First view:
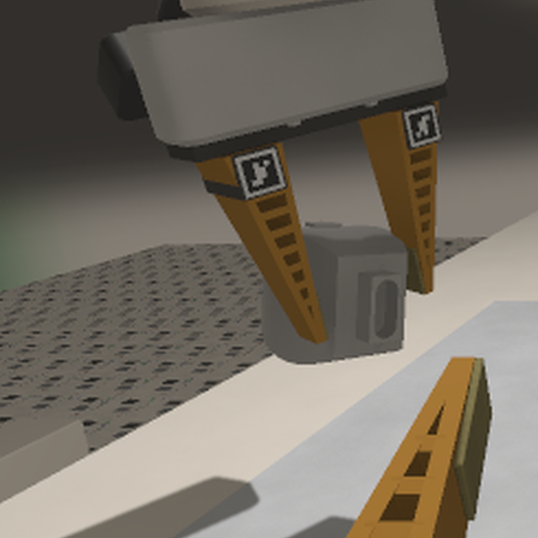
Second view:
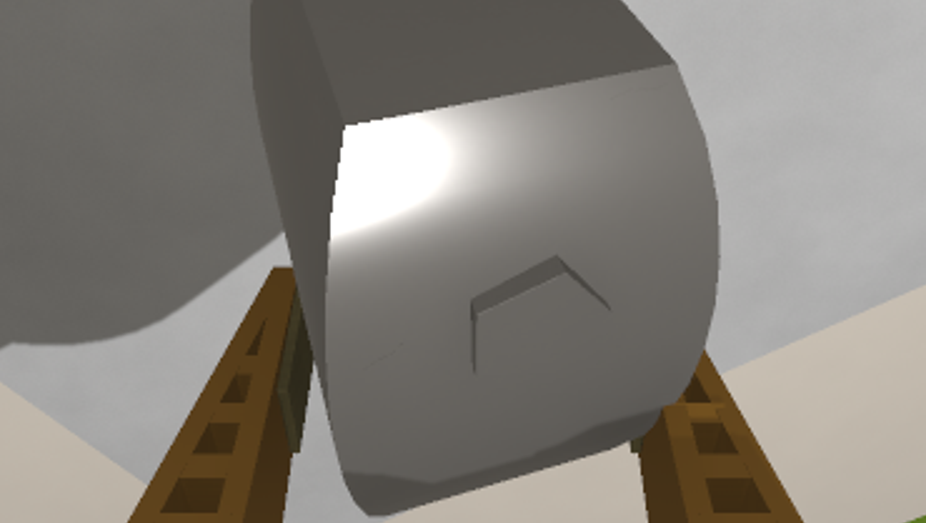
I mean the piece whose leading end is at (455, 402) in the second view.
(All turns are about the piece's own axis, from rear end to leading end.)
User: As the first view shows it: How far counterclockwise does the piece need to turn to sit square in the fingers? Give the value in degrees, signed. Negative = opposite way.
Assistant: 18
